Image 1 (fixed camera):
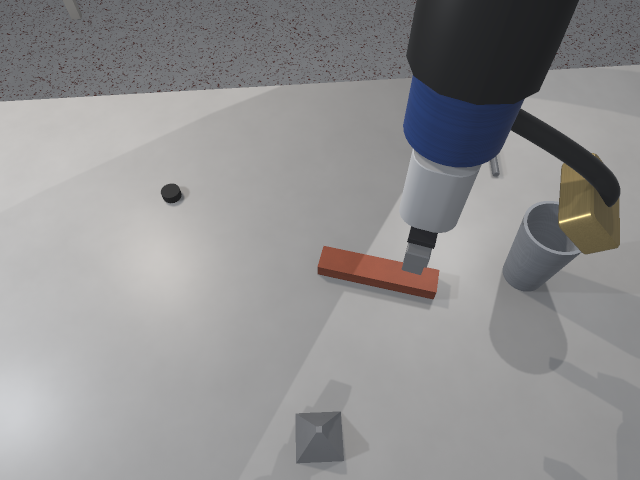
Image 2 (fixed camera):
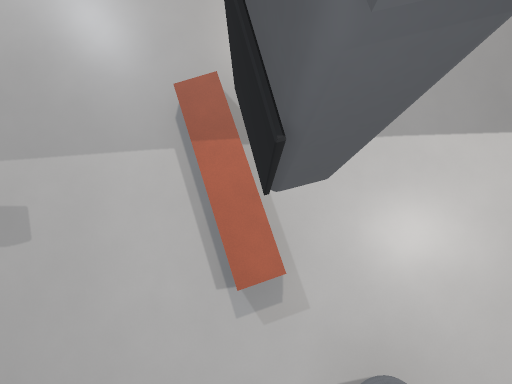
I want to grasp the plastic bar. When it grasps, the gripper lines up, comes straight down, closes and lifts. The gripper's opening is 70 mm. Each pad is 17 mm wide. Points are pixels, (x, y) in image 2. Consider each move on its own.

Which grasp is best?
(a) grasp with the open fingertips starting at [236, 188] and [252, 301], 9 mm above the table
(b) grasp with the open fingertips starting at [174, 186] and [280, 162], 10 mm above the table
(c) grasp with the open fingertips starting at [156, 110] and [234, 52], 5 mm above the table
(b)
